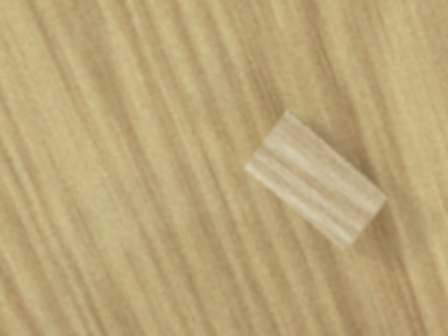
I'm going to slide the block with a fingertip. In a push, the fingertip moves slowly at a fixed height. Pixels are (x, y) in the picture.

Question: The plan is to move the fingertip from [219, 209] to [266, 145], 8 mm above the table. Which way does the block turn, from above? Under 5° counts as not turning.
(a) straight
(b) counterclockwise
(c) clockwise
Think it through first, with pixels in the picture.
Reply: In the picture, it goes mostly up.
The center of mass is at [319, 182].
The push's line passes left of the center of mass.
Pushing up, left of the center of mass, turns it clockwise.
Answer: c
